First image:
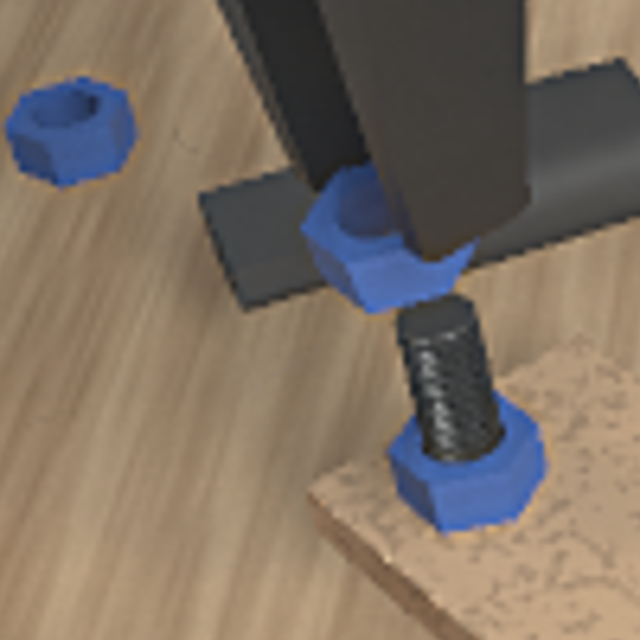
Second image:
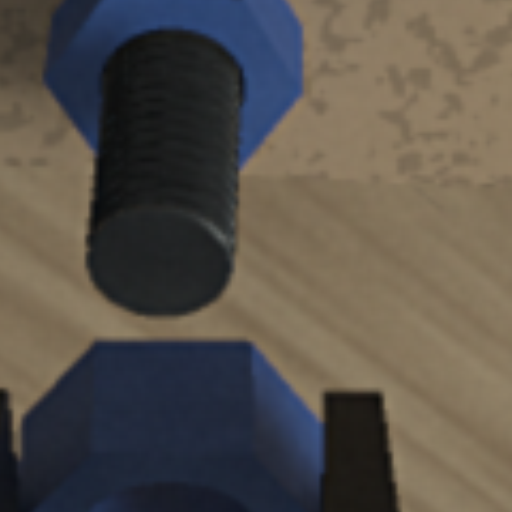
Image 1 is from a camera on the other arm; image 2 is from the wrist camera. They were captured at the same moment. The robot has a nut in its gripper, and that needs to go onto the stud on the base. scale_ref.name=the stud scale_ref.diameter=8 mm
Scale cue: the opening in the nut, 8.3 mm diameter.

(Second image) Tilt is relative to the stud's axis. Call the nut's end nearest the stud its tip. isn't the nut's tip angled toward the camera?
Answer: yes
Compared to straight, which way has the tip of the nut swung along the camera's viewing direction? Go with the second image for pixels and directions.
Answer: Toward the camera
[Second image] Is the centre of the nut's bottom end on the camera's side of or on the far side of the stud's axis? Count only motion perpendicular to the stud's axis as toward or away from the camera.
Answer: far side
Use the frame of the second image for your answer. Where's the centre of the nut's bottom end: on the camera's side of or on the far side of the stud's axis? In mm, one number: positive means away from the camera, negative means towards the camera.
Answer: 2
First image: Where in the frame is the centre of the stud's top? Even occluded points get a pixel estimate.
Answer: [435, 314]
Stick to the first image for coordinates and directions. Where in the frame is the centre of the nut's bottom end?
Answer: [403, 259]
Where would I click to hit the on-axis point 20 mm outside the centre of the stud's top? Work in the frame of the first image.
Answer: [395, 141]
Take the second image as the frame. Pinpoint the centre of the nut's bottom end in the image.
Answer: [171, 415]
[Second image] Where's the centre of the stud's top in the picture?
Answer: [159, 266]
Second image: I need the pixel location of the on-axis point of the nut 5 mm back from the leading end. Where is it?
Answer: [170, 500]
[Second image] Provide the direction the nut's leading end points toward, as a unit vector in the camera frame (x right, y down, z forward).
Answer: [-0.03, -0.73, 0.68]
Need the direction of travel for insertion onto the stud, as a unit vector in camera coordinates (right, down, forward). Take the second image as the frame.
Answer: [0.00, -0.61, 0.79]
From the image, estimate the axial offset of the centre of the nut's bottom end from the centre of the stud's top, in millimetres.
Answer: 8 mm
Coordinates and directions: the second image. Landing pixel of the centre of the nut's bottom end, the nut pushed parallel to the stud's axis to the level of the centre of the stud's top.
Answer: [178, 301]
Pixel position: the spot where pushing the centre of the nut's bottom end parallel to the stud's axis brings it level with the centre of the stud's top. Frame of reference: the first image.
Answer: [420, 330]
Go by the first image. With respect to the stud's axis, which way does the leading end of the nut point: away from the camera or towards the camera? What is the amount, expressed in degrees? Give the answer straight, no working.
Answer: away, 6.1°
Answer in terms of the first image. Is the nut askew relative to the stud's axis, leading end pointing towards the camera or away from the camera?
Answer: away
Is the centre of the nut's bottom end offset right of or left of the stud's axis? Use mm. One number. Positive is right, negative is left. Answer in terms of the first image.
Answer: -2
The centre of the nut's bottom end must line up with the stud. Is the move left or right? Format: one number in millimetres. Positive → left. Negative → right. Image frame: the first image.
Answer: -2
